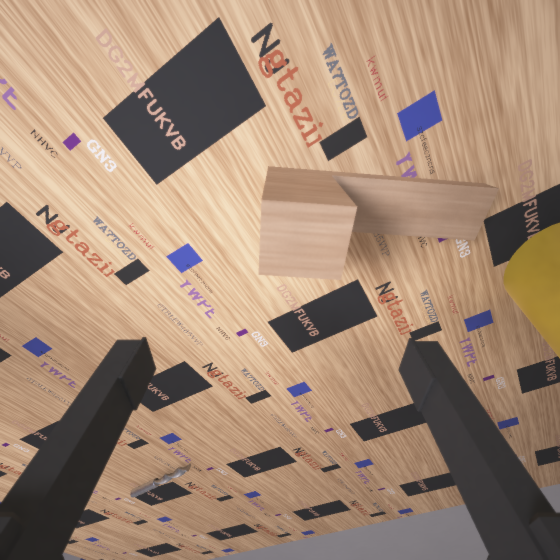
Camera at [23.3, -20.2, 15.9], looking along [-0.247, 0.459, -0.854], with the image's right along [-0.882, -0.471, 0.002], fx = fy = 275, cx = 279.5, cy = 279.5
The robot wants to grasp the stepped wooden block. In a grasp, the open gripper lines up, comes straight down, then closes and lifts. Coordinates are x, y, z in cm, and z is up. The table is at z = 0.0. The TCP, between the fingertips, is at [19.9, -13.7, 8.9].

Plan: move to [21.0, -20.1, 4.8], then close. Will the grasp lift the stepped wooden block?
No.

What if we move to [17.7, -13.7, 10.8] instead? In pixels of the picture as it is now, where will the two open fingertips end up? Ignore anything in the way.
[199, 422] and [480, 422]

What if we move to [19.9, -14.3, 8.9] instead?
[156, 342] and [414, 343]

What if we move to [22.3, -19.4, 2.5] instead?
[189, 141] and [392, 143]

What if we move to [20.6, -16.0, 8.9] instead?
[149, 299] and [436, 300]

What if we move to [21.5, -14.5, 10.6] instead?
[80, 360] and [402, 361]
